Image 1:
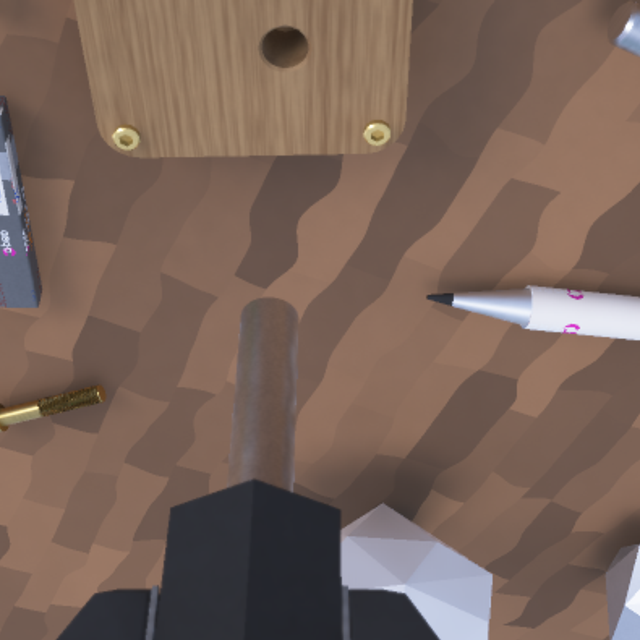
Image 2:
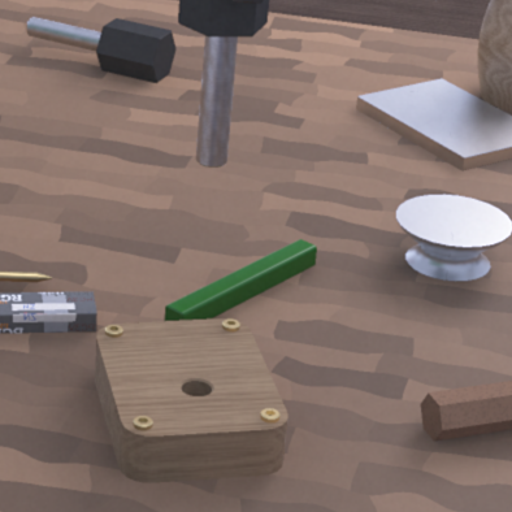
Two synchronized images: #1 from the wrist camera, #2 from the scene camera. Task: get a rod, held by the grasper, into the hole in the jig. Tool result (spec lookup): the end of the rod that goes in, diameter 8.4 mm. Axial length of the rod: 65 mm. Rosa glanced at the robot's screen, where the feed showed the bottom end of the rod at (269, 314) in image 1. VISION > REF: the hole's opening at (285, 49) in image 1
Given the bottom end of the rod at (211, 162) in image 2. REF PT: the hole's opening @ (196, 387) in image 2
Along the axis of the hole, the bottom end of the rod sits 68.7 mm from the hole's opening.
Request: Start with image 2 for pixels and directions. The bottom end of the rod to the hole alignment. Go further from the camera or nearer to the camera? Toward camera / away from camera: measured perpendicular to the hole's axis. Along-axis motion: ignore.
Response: nearer
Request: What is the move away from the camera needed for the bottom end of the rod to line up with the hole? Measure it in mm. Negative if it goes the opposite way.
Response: -2
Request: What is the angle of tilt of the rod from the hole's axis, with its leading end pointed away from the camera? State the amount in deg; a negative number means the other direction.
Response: -1
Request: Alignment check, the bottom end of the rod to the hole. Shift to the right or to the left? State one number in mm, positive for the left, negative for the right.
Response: 0
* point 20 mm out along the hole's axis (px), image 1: (284, 113)
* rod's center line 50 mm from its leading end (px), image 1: (252, 621)
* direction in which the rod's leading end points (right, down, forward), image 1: [0.02, -0.74, 0.67]
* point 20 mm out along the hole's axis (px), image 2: (201, 325)
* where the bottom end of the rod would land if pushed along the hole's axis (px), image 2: (195, 384)
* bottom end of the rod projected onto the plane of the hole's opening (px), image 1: (275, 49)
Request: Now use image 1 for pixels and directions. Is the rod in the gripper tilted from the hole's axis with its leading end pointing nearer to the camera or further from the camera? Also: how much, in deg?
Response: further, 1°
